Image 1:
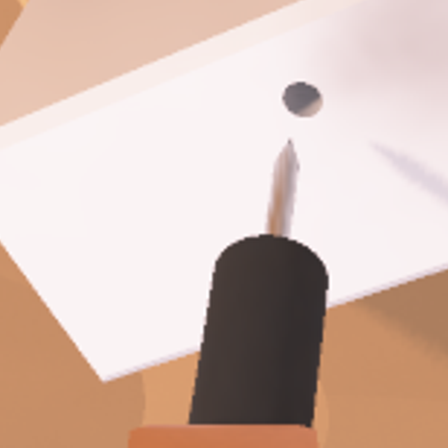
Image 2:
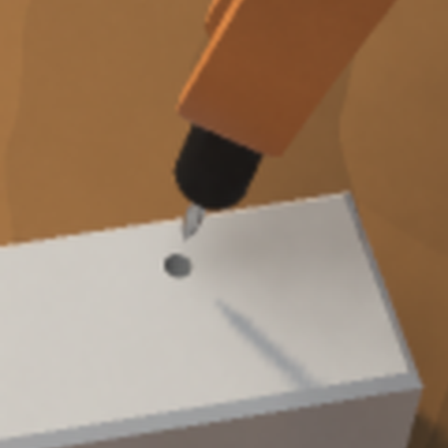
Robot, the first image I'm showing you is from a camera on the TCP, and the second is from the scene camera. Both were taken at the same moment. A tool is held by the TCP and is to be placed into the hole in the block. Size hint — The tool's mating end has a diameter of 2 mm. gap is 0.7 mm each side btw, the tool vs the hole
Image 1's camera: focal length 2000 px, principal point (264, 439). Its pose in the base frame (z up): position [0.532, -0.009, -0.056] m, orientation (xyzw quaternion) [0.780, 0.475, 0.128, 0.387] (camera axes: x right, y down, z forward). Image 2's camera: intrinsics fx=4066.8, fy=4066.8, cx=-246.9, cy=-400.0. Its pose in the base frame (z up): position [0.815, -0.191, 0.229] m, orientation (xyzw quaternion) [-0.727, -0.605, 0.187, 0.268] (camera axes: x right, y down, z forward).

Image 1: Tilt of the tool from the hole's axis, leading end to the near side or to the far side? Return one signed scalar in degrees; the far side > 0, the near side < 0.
-4

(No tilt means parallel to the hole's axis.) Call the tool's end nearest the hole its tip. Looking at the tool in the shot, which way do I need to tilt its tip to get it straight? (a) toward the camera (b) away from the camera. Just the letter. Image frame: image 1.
b

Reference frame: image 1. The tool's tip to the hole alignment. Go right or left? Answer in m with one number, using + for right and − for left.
0.000

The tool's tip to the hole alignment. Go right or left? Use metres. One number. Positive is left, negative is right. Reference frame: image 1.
0.000

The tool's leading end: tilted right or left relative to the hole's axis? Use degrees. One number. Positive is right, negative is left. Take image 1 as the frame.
-8

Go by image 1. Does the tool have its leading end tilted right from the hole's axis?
No
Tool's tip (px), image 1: (290, 140)
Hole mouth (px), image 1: (302, 99)
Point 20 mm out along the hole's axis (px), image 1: (246, 248)
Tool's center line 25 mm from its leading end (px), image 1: (257, 373)
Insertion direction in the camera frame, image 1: [0.22, -0.66, 0.72]
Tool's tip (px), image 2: (184, 239)
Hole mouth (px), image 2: (177, 266)
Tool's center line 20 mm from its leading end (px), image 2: (220, 156)
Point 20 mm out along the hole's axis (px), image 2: (197, 163)
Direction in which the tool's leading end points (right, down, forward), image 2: [-0.11, 0.58, 0.81]
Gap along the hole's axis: 0.006 m
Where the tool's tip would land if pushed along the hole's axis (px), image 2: (178, 267)
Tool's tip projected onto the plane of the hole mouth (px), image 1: (304, 101)
